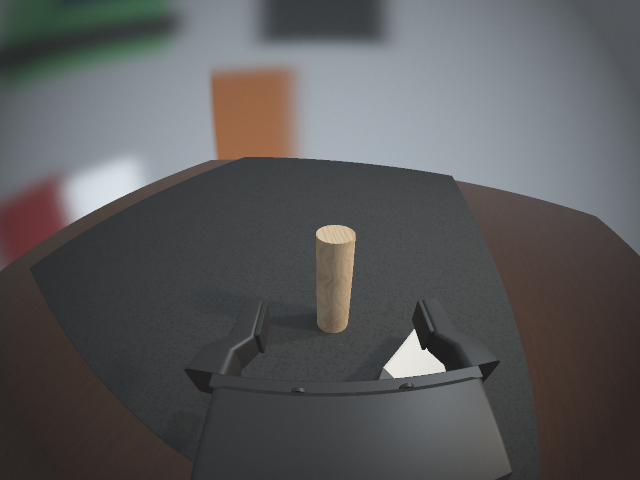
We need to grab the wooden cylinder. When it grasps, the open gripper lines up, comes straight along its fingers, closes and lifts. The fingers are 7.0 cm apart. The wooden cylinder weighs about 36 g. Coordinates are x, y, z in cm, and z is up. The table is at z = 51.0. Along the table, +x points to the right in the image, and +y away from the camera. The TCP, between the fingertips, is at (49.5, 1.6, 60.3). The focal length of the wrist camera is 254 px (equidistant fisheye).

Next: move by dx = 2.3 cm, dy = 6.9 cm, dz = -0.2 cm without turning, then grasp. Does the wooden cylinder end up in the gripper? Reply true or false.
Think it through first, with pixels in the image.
Open fingertips: (319, 241) and (415, 241)
Their height above the table: 9.1 cm
Way in: clear.
The fingers overlap it by 0.6 cm from their tips.
They only catch its edge, so the first finger pushes it aside.
Answer: false
